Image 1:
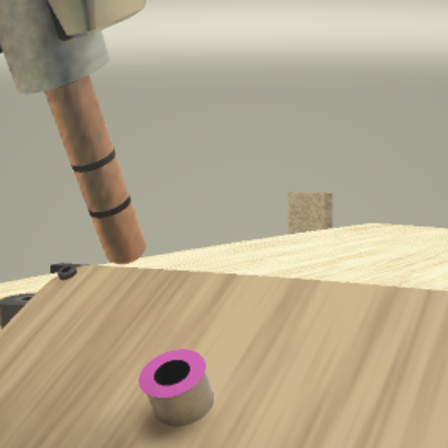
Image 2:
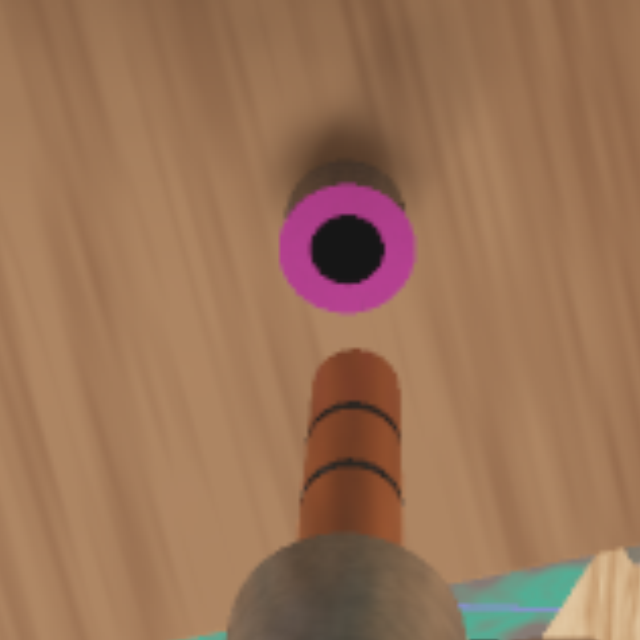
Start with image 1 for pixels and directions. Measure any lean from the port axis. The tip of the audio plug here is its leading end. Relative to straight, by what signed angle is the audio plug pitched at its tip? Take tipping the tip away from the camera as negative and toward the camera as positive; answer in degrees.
-3°

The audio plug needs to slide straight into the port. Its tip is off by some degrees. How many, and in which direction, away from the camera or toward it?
3 degrees, away from the camera.

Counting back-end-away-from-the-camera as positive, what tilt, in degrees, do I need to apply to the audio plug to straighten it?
3 degrees
